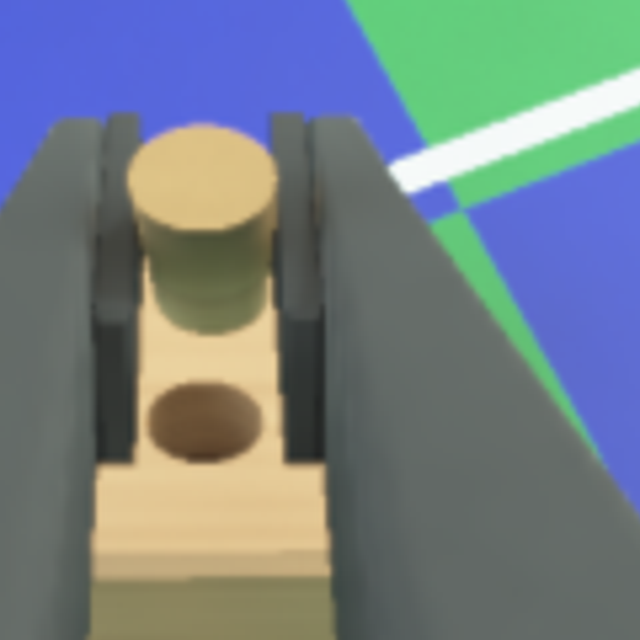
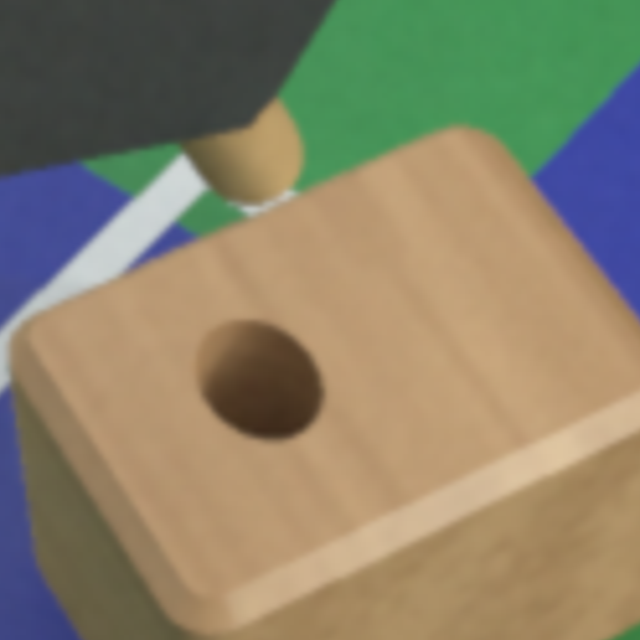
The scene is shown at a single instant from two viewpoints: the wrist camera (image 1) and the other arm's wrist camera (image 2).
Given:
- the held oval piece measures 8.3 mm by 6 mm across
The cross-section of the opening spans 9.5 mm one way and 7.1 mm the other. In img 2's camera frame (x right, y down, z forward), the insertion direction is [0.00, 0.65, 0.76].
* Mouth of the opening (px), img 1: x=204, y=422
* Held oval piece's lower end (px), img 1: x=211, y=294
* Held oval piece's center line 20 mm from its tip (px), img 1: x=207, y=244
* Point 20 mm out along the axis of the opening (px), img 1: x=202, y=306
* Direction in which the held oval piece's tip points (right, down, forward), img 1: [0.03, 0.33, 0.94]
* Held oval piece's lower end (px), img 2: x=244, y=146
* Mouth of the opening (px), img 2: x=259, y=379
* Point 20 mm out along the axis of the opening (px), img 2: x=247, y=167
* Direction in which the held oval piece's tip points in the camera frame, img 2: [0.28, 0.51, 0.81]
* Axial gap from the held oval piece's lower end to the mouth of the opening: 23 mm
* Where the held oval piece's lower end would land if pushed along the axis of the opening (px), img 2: x=258, y=390
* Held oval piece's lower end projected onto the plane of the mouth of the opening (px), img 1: x=213, y=427
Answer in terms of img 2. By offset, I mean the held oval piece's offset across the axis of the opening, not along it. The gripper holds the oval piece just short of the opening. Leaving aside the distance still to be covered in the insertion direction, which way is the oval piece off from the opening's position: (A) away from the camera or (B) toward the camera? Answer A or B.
B
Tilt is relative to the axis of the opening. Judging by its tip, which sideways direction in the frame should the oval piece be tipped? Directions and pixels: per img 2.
Left
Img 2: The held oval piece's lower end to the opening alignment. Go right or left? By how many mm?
0 mm
